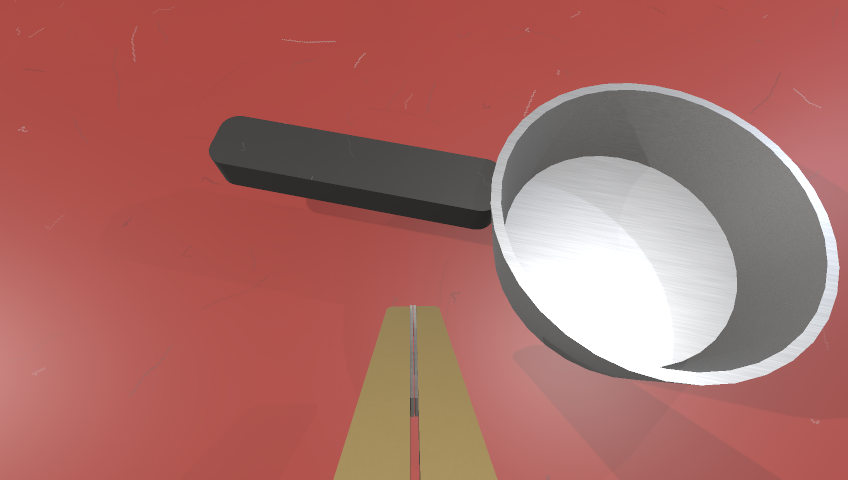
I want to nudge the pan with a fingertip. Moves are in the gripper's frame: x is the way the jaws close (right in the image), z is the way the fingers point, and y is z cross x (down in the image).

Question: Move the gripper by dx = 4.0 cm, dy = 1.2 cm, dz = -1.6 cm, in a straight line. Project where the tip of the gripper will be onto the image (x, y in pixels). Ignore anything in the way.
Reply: (550, 377)

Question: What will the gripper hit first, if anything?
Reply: Nothing

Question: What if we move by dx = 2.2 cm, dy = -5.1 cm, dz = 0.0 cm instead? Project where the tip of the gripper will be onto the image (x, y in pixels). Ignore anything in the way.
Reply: (497, 153)

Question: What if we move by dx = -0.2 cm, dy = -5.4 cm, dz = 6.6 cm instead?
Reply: (405, 97)
